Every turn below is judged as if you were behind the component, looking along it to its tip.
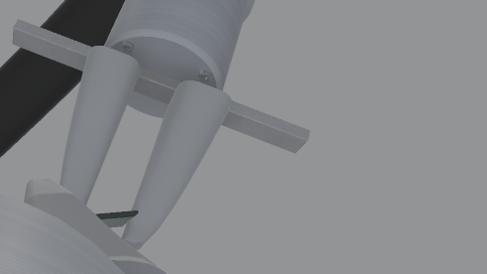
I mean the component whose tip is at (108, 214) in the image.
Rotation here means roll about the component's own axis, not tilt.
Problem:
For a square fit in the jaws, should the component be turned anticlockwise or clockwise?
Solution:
Anticlockwise
